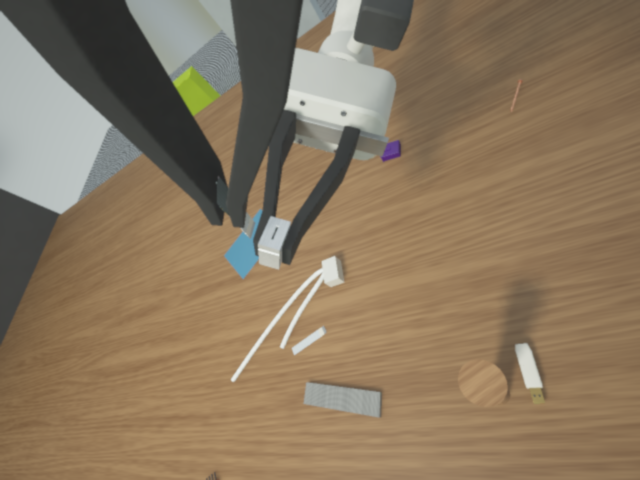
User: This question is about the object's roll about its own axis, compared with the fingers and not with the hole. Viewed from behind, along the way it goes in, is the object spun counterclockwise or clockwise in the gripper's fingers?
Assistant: clockwise
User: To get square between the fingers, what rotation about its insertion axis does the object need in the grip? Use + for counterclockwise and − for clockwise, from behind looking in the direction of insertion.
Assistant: 9.6°
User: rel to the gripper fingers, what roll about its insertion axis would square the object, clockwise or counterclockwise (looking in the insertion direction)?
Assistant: counterclockwise
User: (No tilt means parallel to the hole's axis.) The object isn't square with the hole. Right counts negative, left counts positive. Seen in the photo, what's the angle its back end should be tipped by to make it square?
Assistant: -13.9°
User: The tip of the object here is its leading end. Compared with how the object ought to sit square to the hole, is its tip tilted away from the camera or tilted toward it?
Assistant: Away from the camera
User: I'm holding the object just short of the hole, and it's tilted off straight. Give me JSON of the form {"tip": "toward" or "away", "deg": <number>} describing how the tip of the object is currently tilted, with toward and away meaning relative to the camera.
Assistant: {"tip": "away", "deg": 16.9}
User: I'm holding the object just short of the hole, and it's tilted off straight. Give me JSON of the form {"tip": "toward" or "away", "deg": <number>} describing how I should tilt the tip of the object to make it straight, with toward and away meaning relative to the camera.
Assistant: {"tip": "toward", "deg": 16.9}
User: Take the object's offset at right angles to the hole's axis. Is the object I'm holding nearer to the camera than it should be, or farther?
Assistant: It's nearer than it should be.
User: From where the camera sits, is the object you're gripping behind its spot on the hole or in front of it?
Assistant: In front
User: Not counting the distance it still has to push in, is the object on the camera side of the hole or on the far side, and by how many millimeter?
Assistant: On the camera side, 1 mm.
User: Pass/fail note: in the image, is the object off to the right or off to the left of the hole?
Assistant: Off to the left
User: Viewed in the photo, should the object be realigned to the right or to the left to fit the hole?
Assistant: Right
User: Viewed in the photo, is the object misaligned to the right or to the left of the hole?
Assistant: Left
